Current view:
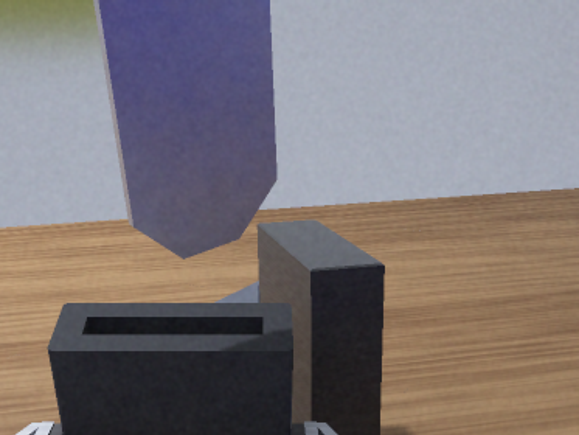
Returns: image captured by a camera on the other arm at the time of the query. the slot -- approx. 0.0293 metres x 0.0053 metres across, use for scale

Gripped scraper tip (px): (210, 248)
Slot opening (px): (173, 325)
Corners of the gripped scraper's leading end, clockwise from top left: (181, 257), (236, 237), (239, 239), (183, 259)
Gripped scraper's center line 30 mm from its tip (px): (191, 49)
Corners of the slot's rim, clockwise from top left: (87, 317), (263, 317), (263, 334), (81, 334)
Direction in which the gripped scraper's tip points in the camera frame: [0.05, 0.80, 0.59]

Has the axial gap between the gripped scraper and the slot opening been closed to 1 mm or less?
No
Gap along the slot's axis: 13.1 mm
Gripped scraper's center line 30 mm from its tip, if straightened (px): (202, 48)
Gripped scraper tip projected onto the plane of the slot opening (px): (213, 319)

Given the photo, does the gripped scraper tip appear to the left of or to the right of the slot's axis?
Right

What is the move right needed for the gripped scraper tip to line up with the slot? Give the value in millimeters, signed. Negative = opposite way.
-6.5

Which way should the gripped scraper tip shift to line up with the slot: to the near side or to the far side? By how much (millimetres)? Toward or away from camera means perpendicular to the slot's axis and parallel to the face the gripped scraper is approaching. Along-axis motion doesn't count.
Near side, 1.3 mm

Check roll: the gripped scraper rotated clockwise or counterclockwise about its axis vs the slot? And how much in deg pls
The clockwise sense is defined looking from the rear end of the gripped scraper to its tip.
Counterclockwise, 35°

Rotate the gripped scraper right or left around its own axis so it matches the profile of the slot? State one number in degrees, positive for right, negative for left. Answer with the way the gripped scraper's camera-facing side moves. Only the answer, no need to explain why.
-35

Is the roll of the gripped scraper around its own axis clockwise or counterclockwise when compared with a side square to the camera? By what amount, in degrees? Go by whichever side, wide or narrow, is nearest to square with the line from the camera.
Counterclockwise, 30°
